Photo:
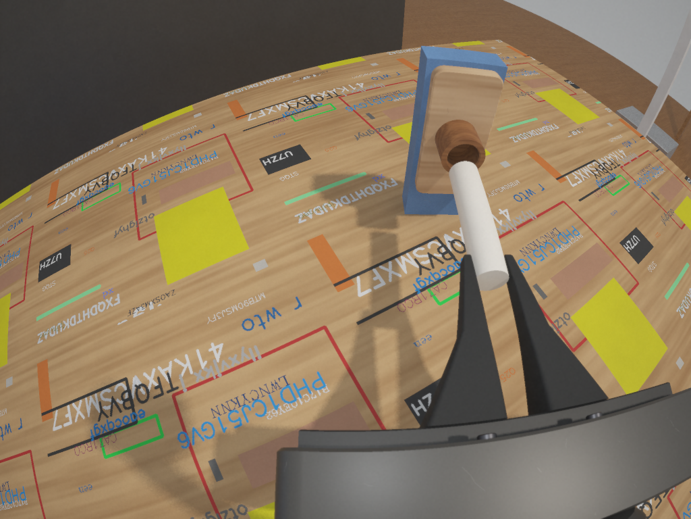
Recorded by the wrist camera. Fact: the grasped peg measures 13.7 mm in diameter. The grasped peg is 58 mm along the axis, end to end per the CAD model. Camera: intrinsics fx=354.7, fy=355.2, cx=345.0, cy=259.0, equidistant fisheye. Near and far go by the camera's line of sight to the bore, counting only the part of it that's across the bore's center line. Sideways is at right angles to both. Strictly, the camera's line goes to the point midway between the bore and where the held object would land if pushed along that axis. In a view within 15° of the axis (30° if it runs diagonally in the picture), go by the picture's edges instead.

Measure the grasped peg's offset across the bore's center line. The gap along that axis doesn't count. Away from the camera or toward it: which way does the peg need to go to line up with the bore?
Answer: toward
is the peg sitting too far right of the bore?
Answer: no
